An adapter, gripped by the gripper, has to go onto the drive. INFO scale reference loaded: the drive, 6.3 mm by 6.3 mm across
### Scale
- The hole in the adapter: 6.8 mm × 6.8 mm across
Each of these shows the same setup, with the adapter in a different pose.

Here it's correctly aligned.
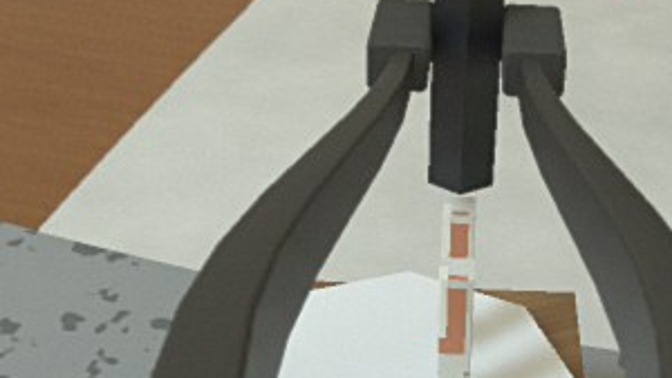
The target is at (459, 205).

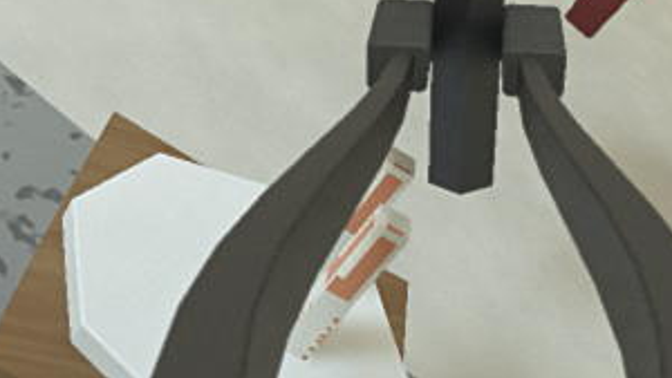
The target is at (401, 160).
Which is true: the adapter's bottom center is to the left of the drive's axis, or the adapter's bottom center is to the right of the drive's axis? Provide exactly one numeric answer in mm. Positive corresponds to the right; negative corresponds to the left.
+10.5
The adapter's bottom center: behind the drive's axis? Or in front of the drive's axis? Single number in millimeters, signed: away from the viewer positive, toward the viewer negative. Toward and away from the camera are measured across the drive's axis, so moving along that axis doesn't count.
+3.4
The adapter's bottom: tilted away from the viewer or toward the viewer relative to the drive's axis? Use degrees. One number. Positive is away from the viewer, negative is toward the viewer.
+12
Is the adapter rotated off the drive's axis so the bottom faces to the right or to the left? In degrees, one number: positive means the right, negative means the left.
+31
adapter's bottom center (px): (460, 175)
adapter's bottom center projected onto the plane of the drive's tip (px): (448, 189)
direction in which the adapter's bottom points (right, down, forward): [-0.08, 0.89, 0.45]
